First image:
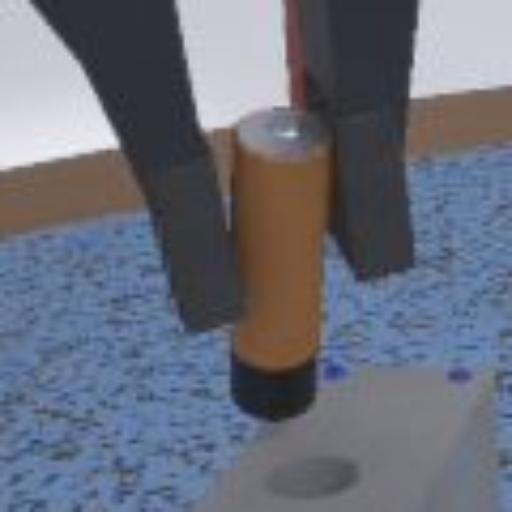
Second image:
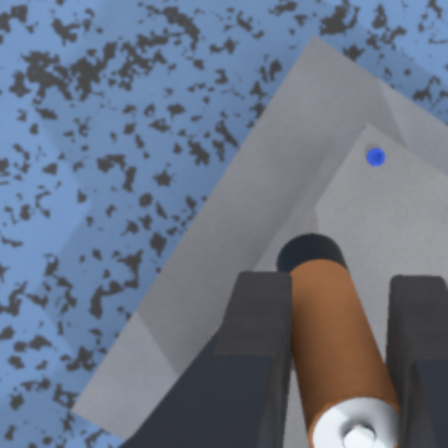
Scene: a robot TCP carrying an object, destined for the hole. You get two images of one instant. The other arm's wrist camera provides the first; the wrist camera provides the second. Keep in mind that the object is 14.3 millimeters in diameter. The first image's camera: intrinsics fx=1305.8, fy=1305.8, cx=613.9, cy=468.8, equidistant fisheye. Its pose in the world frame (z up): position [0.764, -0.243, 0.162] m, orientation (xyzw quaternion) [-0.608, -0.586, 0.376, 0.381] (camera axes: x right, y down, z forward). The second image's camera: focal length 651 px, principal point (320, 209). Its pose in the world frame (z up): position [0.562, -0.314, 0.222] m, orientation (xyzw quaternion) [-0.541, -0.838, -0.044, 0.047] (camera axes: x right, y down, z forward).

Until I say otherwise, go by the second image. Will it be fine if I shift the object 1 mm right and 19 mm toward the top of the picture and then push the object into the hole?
Not yet. That move goes the wrong way. Tilt the object's rear end 2.0° left and 23.1° toward the top of the picture, pivoting on its leading end. Shift the object 1 mm right and 19 mm toward the bottom of the picture. Then slide it straight in.
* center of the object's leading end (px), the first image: (273, 392)
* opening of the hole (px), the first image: (312, 477)
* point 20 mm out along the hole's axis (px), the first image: (298, 354)
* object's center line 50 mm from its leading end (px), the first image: (283, 131)
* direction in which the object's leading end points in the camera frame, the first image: [-0.19, 0.69, 0.70]
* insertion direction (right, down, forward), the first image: [0.01, 0.90, 0.43]
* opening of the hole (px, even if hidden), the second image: (311, 341)
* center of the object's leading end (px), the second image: (309, 262)
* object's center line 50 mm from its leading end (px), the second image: (357, 433)
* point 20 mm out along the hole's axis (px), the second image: (322, 364)
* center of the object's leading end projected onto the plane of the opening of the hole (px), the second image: (305, 258)
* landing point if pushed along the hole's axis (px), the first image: (278, 435)
